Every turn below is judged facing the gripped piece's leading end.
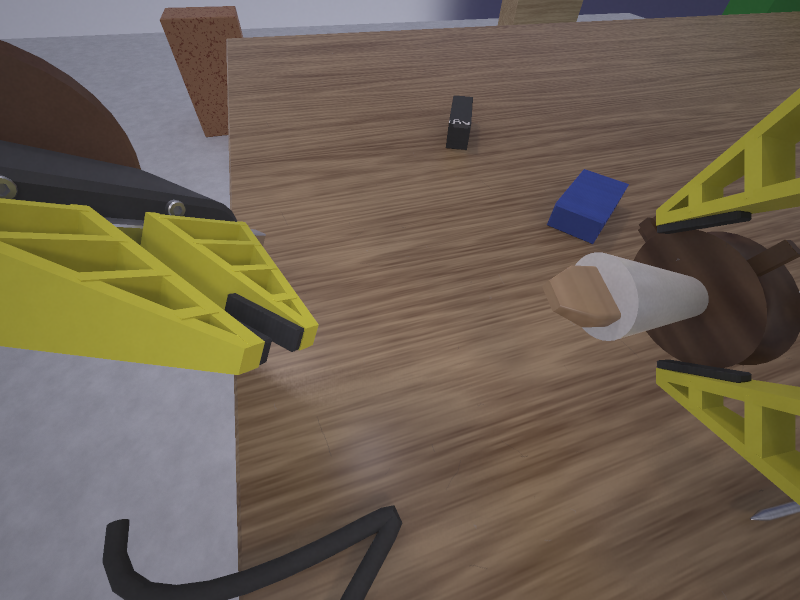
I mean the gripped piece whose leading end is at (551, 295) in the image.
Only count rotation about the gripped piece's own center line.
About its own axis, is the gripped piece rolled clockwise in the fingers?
No
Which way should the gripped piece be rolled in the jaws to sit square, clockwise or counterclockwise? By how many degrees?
30.5 deg clockwise
